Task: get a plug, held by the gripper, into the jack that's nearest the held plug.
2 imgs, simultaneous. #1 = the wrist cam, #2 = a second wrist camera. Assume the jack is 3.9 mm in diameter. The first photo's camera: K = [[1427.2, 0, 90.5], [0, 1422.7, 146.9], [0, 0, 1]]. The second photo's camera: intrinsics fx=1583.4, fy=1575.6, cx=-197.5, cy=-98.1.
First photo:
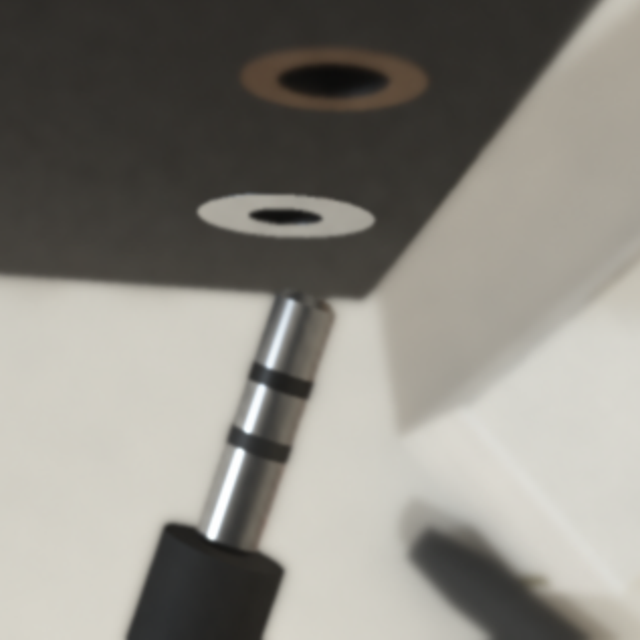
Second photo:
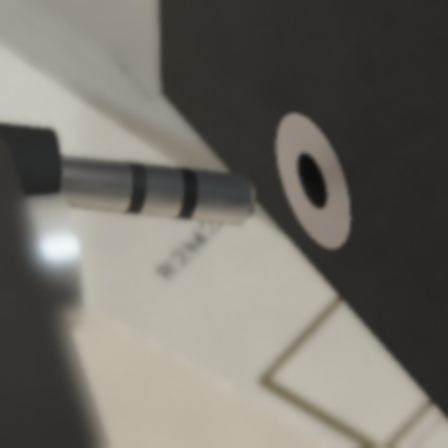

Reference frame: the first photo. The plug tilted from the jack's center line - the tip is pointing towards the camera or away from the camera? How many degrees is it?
12° towards

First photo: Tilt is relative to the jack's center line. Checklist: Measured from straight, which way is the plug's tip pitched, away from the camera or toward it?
The tip is pitched 12° toward the camera.

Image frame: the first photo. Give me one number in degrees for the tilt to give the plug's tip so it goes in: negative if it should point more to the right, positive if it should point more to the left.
+16°

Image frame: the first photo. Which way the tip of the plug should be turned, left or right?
It should be turned to the left.

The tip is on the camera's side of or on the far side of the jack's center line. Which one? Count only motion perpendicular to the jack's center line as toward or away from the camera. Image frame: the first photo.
far side
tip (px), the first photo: [309, 295]
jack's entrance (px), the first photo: [285, 216]
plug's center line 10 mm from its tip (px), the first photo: [248, 475]
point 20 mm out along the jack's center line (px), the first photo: [268, 613]
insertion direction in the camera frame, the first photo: [0.08, -0.96, 0.27]
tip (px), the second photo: [248, 200]
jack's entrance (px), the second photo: [312, 180]
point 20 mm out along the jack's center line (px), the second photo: [32, 255]
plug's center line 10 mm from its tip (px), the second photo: [105, 185]
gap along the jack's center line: 3.9 mm
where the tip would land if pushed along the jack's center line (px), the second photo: [300, 186]
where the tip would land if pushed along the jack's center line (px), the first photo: [312, 224]
